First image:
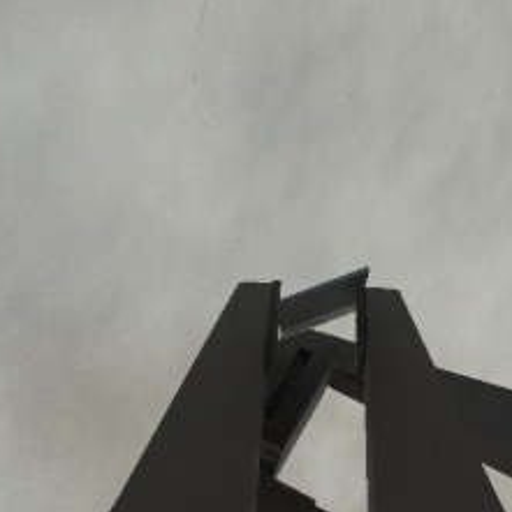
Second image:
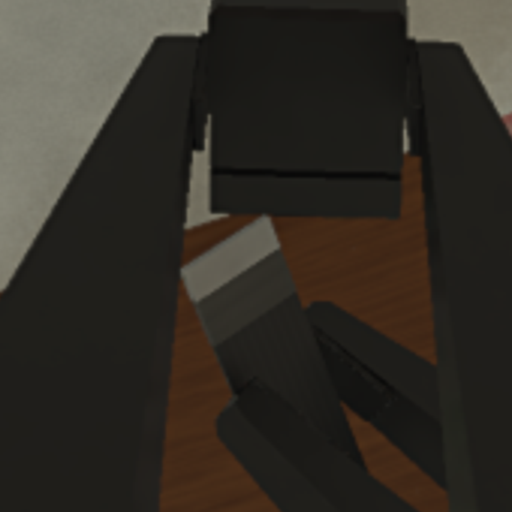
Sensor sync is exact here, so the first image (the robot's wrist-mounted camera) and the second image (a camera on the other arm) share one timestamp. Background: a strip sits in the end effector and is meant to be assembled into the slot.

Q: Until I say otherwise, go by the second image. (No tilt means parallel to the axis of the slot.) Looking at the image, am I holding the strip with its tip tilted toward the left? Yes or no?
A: Yes

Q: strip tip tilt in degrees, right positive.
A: -19

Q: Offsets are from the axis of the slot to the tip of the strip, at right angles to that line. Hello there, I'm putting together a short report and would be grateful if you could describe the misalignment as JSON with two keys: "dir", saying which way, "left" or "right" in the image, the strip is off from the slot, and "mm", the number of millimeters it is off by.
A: {"dir": "left", "mm": 8.8}

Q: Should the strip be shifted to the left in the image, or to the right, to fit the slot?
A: It should be shifted to the right.
